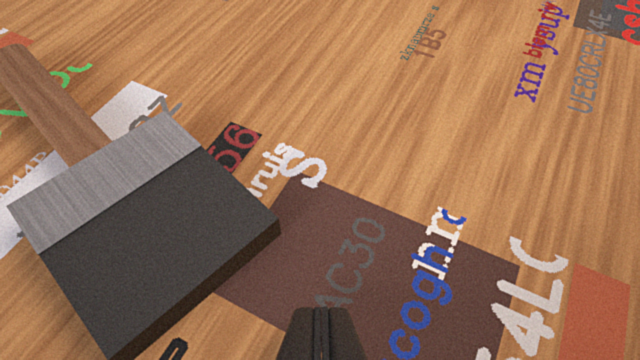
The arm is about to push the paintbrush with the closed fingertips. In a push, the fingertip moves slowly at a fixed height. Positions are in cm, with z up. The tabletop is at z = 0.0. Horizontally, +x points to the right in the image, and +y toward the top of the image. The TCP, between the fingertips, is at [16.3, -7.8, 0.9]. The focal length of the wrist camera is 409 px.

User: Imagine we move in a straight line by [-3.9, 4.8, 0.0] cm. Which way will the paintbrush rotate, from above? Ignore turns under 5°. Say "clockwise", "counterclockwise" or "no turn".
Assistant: counterclockwise

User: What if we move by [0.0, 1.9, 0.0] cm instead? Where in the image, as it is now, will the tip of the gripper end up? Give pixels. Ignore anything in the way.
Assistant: [321, 254]

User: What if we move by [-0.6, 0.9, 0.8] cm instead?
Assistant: [301, 275]
